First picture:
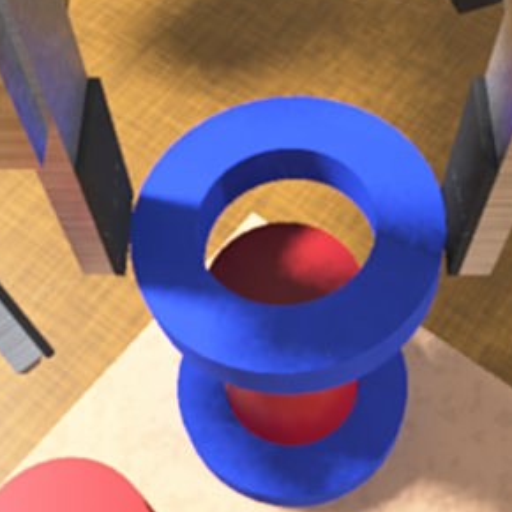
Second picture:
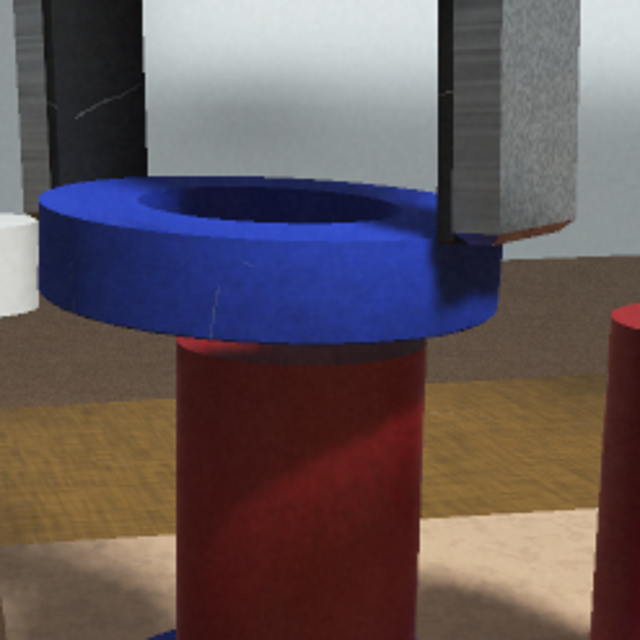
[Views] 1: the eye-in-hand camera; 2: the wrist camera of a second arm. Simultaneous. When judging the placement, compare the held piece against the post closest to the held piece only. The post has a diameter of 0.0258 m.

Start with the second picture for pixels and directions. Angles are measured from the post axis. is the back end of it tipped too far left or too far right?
right
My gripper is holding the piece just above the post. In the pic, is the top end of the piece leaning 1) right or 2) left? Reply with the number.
1
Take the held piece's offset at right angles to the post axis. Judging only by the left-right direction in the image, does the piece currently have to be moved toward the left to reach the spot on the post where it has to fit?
No
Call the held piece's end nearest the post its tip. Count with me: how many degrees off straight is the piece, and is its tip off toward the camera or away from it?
1.5 degrees, away from the camera.
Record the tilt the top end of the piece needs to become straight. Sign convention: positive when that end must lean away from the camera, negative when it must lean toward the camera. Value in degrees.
1.5°
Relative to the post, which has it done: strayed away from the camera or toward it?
toward
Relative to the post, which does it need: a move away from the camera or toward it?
away
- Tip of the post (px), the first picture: x=283, y=292
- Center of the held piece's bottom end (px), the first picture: x=290, y=251
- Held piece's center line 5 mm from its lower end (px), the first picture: x=287, y=236
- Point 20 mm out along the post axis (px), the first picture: x=276, y=229
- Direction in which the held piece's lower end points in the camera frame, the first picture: [0.09, 0.48, 0.87]
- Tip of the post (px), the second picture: x=300, y=338
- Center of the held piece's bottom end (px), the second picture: x=264, y=292
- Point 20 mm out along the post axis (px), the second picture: x=303, y=143
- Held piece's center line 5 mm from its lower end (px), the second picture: x=267, y=243
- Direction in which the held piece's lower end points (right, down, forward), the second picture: [-0.03, 0.97, 0.24]
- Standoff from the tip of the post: 5.2 mm
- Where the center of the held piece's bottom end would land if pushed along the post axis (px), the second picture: x=264, y=343
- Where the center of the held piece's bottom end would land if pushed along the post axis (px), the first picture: x=291, y=267
